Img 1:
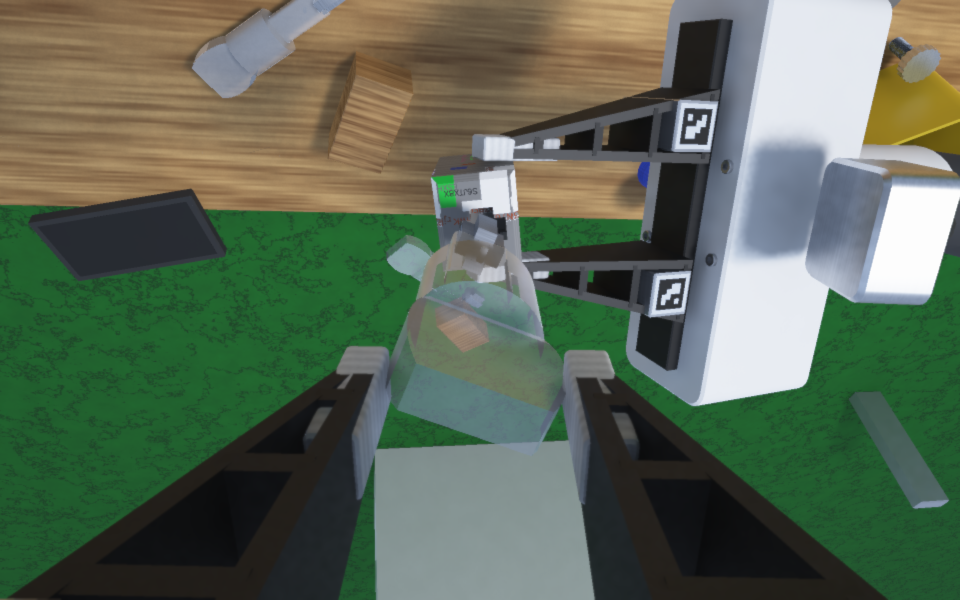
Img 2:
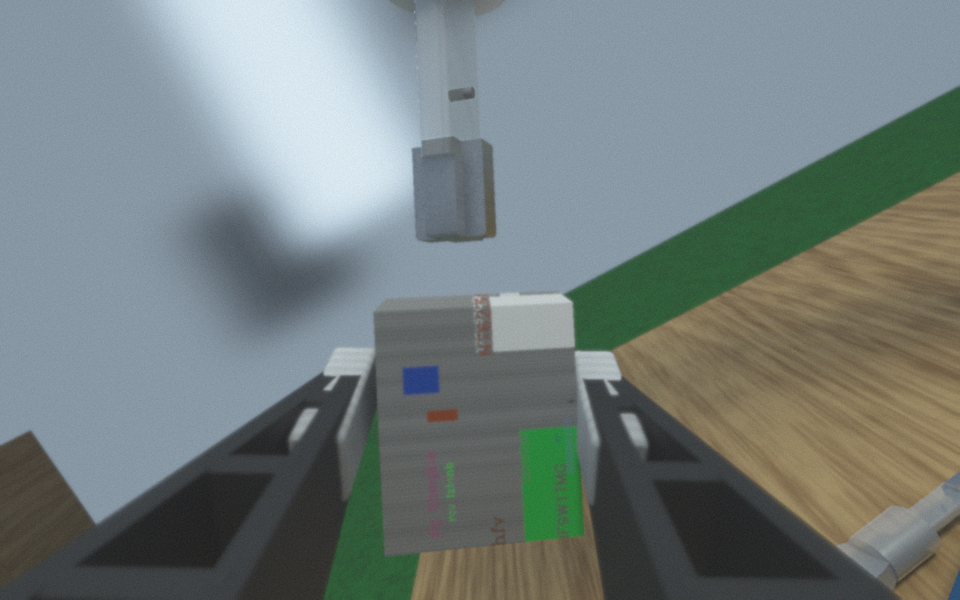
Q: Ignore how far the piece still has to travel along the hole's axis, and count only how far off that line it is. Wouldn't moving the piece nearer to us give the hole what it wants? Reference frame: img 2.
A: Yes
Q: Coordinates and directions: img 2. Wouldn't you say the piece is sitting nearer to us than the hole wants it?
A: No
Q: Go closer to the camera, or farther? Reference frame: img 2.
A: Closer.
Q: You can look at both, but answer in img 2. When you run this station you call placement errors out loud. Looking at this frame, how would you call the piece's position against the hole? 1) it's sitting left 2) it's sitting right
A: 2
